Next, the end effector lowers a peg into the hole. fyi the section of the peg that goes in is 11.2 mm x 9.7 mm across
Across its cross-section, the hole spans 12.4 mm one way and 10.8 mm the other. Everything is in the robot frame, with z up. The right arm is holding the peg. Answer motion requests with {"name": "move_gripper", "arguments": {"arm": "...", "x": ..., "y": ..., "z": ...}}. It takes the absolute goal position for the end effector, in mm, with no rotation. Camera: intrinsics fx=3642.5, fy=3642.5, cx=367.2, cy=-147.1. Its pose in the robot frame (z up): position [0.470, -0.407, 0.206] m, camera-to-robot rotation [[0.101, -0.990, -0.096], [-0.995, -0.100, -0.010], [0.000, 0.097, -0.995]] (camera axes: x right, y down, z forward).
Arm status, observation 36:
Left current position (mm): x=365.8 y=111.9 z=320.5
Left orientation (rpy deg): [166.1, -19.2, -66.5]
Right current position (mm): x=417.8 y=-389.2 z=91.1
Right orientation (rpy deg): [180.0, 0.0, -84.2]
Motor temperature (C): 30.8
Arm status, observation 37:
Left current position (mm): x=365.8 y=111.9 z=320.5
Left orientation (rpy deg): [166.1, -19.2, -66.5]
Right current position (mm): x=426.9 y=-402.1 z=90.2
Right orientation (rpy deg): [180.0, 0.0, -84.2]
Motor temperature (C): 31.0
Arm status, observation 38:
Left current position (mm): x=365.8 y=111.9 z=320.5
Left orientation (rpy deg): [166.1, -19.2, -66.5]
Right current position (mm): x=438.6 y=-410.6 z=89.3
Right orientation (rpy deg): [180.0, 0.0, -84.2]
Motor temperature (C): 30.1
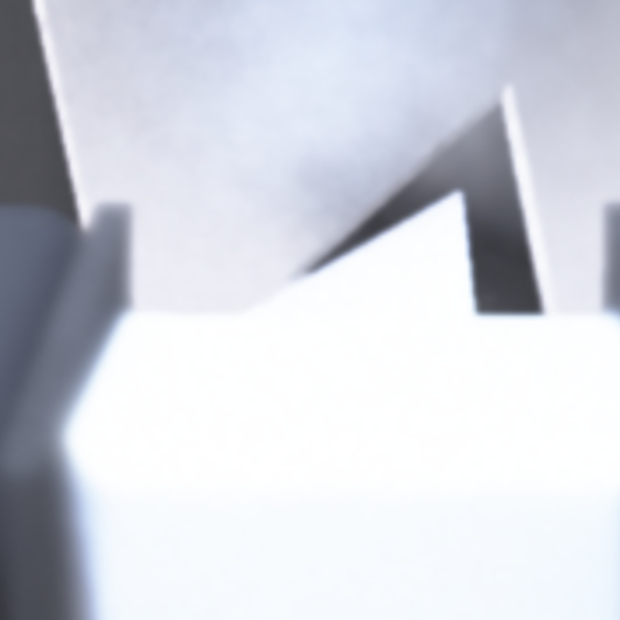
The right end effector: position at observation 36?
x=417.8 y=-389.2 z=91.1
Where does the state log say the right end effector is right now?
x=438.6 y=-410.6 z=89.3
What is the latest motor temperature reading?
30.1 C
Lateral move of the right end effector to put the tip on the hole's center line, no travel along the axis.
{"name": "move_gripper", "arguments": {"arm": "right", "x": 439.9, "y": -413.7, "z": 89.3}}
